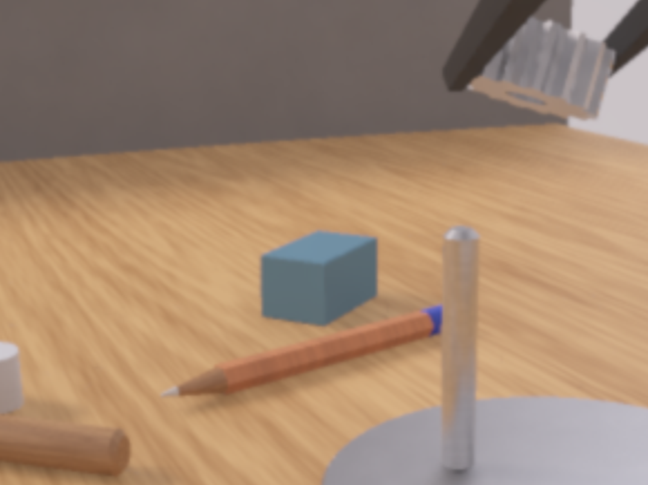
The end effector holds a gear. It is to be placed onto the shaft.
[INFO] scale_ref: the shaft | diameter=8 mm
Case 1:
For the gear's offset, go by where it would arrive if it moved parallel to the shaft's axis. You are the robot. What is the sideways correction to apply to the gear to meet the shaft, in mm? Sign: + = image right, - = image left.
-12.4 mm
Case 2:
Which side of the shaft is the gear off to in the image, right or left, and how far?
Right, 12.4 mm
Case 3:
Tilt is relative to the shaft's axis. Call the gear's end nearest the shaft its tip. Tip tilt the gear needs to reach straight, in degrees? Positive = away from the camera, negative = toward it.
+14°
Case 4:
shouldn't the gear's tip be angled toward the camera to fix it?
no
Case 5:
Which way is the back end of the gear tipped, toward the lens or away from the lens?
Away from the lens
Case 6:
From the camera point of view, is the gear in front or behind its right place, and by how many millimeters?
In front, 16.6 mm
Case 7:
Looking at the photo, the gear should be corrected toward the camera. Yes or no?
No
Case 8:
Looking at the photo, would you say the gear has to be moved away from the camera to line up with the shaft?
Yes
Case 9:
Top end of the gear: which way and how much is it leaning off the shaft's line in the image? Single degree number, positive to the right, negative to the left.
15°
